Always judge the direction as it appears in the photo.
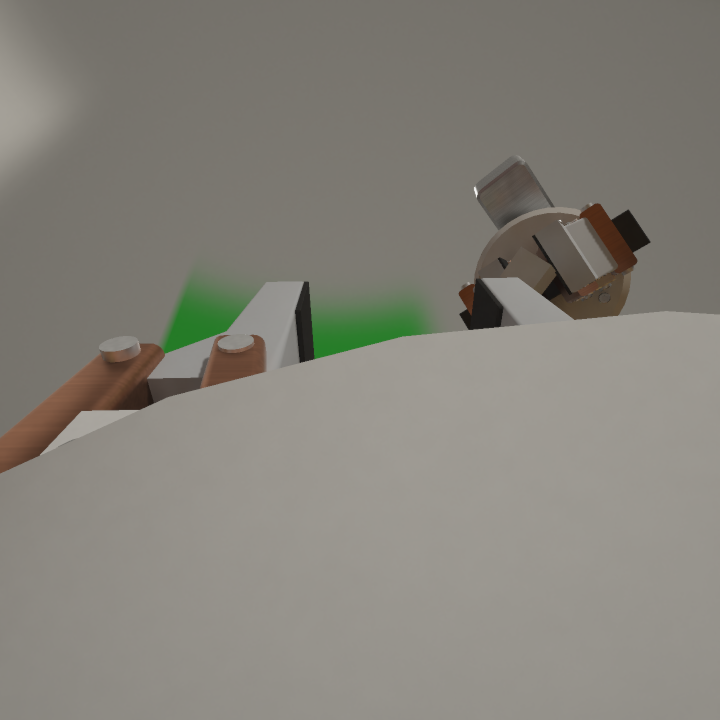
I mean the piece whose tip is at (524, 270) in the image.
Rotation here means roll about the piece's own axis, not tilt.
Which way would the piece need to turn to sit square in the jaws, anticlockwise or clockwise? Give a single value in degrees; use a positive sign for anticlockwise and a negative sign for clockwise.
-24
